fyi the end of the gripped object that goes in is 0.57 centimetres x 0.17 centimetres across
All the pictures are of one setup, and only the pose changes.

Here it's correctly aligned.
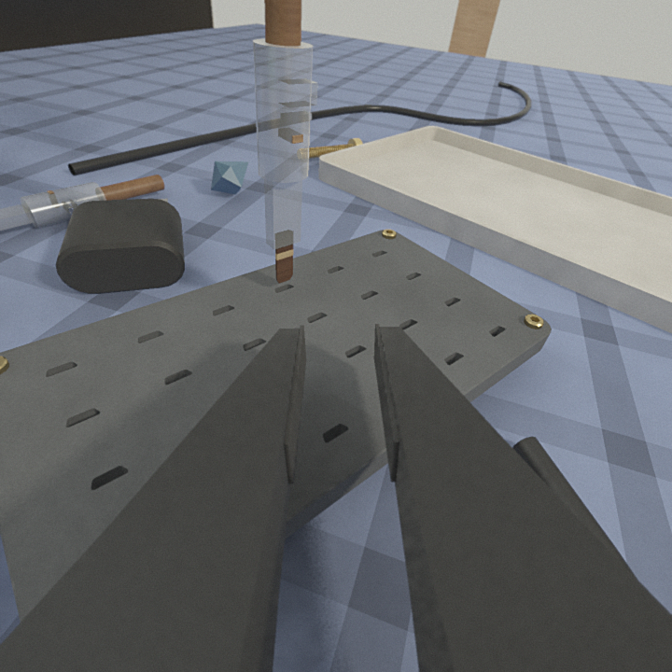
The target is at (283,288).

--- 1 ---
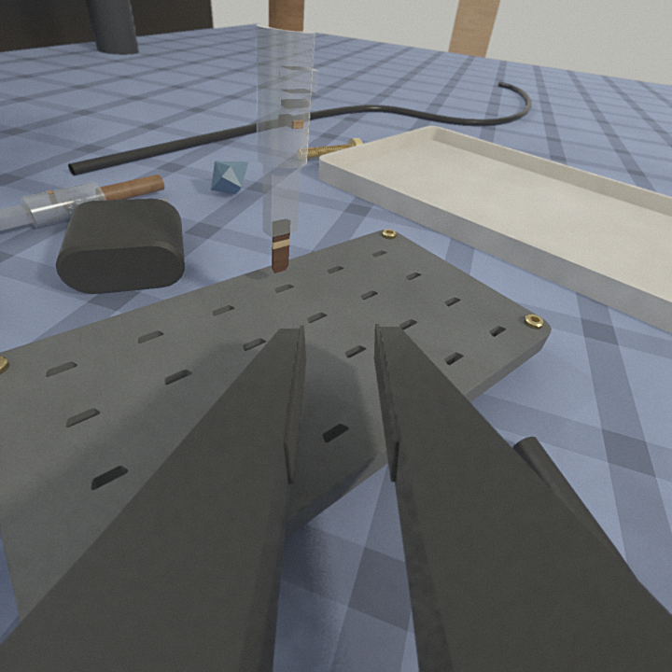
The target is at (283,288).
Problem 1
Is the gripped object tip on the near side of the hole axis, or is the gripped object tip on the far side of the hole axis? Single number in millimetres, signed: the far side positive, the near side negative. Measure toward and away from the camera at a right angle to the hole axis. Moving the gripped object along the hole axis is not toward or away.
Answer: +1.8
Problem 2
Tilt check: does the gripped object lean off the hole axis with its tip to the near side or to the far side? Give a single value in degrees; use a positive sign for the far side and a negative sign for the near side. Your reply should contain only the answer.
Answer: -2
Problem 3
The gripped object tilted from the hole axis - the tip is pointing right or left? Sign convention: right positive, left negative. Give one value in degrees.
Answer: -2
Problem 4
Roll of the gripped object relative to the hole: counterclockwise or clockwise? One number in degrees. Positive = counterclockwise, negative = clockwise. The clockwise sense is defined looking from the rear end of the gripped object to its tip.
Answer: +1

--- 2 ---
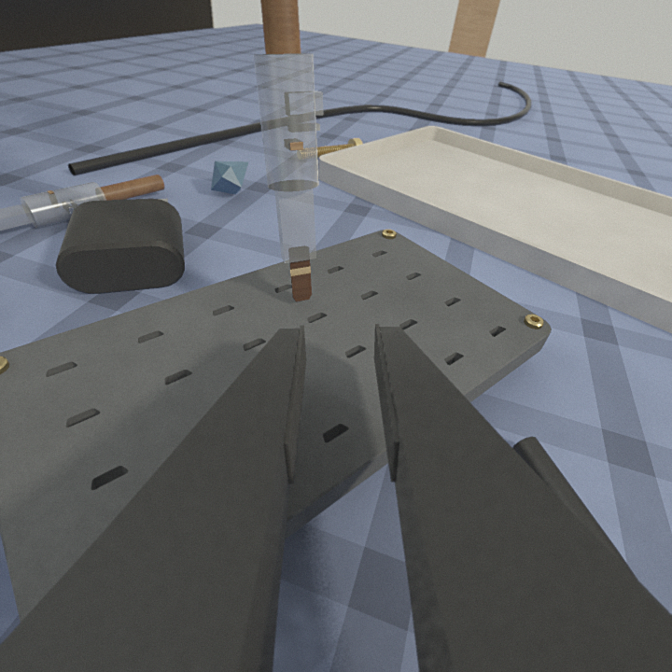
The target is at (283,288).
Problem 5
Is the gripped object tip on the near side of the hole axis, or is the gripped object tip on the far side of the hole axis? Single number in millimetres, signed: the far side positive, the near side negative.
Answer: -7.8
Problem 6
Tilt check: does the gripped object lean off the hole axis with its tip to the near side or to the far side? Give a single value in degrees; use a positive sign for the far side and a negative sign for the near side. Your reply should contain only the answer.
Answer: -8
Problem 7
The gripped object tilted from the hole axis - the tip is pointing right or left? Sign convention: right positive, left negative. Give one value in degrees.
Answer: +5
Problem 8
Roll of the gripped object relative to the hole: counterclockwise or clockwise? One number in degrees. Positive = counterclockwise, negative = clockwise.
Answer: -19

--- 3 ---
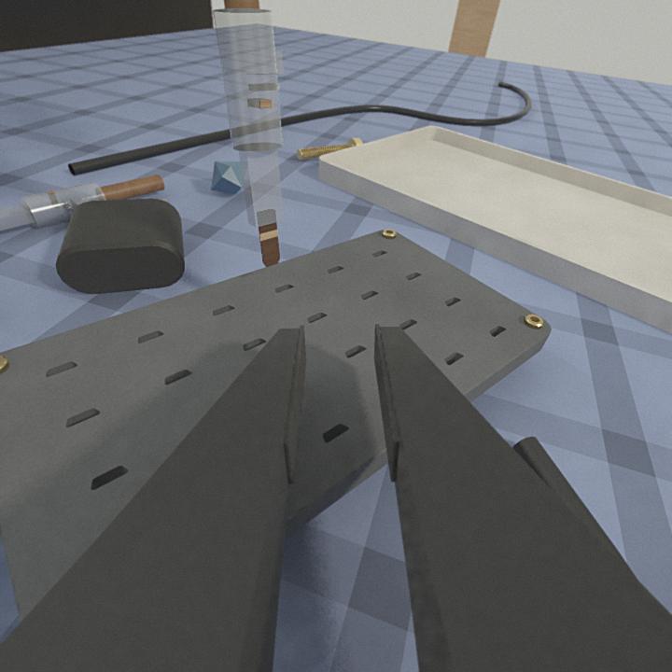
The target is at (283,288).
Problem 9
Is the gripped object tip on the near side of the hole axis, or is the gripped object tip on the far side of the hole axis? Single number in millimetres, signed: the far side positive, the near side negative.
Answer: +1.1
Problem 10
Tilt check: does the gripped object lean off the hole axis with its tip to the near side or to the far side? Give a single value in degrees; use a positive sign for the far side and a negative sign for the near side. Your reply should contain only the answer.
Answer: -8
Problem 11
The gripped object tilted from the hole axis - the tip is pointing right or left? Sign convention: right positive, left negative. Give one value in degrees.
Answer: +5
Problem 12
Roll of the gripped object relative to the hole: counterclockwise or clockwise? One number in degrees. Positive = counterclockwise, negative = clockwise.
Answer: 0

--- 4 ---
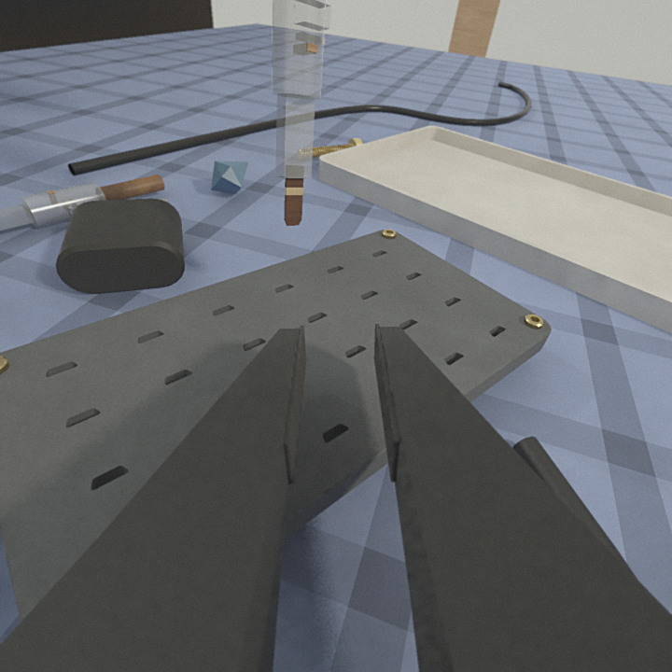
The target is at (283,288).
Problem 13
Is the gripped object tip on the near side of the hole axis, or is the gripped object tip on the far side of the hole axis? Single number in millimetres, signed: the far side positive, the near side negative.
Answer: +4.6
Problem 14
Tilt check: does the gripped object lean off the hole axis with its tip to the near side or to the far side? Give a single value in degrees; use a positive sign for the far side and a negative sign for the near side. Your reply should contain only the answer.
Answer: -16
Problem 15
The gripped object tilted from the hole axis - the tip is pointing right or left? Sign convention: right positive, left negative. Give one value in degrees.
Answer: -1
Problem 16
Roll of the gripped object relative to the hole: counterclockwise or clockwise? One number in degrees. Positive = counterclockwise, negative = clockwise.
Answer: -1

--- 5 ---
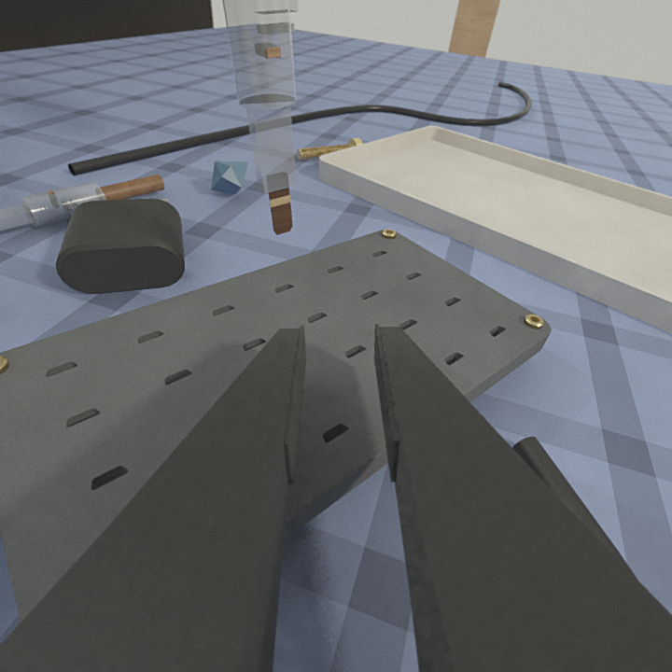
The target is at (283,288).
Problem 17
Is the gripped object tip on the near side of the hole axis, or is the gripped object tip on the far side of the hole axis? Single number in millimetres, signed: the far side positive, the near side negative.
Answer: -1.3
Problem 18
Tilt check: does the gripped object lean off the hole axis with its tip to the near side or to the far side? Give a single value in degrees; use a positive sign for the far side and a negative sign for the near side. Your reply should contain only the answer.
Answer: +2
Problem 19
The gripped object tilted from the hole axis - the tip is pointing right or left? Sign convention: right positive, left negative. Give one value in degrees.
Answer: +6
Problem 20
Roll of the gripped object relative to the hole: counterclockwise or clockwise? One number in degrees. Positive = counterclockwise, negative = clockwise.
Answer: -8

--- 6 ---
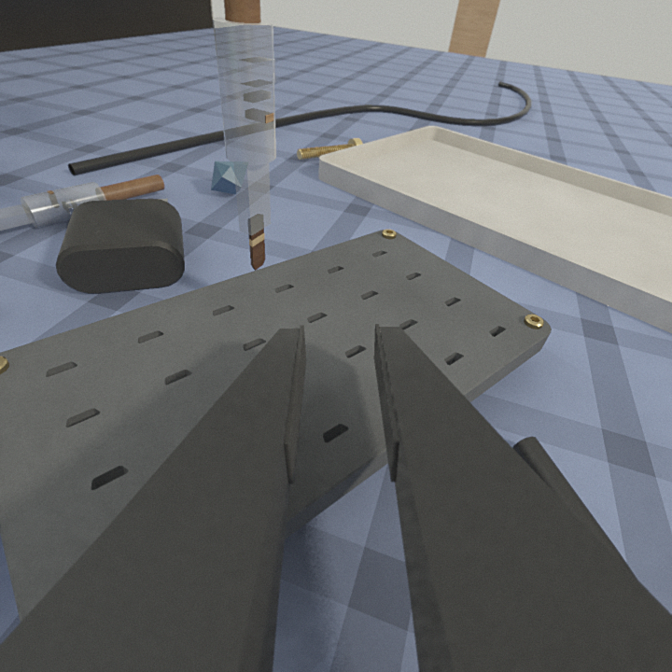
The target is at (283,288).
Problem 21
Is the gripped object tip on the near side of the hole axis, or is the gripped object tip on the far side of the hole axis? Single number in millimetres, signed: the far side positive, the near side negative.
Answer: +3.1
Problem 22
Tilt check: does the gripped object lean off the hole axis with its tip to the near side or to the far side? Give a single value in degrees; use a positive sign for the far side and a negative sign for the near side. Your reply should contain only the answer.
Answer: 0
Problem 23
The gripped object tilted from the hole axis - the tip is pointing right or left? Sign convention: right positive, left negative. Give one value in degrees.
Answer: +1
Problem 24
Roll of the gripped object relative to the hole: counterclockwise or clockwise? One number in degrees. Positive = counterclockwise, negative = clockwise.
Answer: +22

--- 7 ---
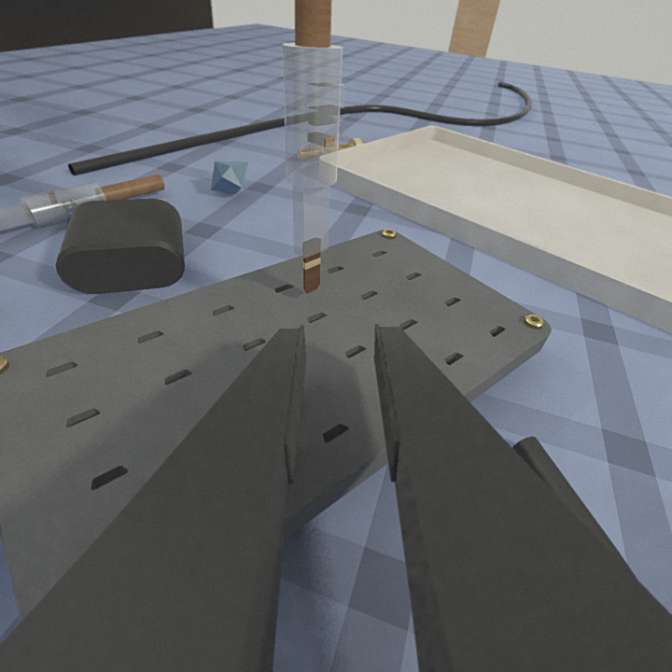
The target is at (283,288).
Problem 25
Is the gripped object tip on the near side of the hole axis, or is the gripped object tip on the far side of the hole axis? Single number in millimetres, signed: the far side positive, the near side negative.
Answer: -5.4
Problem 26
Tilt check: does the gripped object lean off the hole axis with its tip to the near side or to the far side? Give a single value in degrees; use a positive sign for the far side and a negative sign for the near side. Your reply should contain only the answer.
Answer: -3
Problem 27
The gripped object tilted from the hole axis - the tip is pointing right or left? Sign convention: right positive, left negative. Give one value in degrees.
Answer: +2
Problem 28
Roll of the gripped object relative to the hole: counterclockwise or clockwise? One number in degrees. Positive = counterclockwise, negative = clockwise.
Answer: +5
